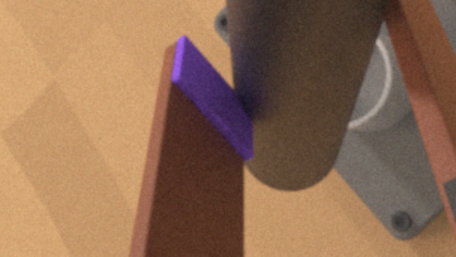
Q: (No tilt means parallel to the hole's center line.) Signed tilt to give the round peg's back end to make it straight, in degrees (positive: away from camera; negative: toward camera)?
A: +21.0°
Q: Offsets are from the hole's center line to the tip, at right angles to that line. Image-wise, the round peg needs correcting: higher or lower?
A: Higher
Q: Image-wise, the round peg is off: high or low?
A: Low
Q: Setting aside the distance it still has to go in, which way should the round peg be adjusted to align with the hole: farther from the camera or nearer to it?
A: Nearer
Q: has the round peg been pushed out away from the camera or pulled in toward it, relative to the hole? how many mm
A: pushed out away from the camera, 3.3 mm
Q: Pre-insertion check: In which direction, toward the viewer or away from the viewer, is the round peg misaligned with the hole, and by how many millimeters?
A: Away from the viewer, 3.3 mm
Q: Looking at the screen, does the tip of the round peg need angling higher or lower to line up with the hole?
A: Higher
